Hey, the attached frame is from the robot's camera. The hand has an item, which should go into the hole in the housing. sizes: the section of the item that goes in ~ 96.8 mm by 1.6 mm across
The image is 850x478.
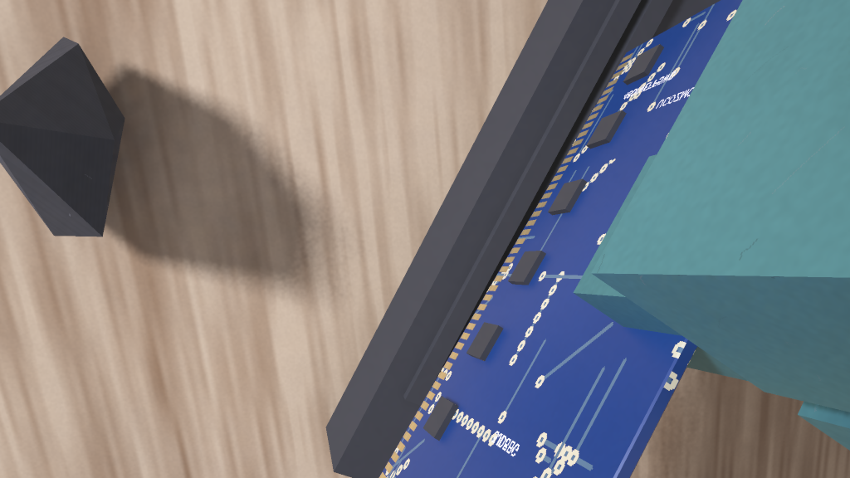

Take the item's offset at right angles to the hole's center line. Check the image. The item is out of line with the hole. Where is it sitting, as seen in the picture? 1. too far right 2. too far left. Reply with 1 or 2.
2
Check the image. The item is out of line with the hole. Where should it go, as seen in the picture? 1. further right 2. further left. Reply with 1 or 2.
1
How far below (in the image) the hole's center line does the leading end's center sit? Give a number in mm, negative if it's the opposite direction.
+9.5
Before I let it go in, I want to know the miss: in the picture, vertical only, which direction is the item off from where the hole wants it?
Down
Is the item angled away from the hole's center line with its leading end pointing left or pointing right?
Left
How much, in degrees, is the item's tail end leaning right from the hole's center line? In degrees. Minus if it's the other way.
+3
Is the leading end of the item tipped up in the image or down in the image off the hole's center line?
Down
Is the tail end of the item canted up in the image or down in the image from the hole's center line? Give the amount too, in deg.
Up, 18°
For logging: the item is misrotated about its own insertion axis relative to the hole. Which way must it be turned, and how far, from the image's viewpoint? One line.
counterclockwise 9 degrees
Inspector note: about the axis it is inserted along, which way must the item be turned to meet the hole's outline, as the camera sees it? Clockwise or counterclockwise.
counterclockwise
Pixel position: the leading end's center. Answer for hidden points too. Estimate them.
(507, 264)
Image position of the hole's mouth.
(542, 192)
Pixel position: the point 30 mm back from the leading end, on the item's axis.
(585, 263)
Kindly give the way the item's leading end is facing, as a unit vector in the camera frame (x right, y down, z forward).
[-0.26, 0.04, 0.97]
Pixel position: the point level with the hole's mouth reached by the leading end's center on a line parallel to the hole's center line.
(481, 240)
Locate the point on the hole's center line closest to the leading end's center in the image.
(574, 210)
